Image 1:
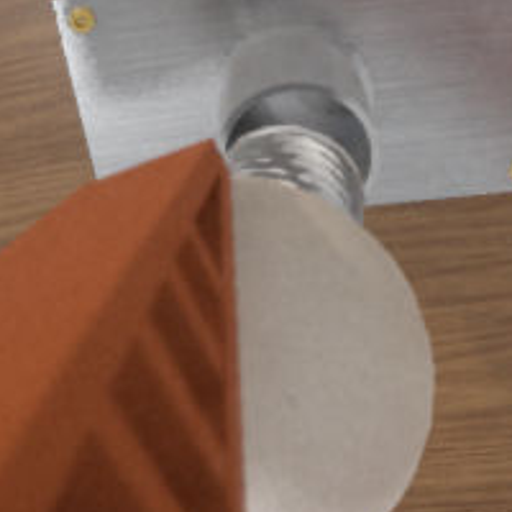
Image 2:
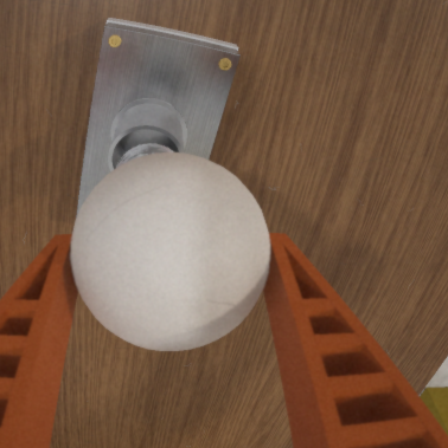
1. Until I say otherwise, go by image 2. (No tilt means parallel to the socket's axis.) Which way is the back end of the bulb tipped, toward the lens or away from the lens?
Toward the lens
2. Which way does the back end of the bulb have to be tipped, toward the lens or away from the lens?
Away from the lens
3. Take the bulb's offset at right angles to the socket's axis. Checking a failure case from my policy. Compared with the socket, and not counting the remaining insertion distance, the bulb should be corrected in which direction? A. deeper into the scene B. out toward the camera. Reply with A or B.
A
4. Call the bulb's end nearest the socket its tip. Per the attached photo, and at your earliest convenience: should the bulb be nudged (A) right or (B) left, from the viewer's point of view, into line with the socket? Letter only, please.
B
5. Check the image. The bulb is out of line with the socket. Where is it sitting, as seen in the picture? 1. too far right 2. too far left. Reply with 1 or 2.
1
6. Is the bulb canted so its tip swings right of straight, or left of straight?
Left
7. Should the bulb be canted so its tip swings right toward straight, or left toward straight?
Right
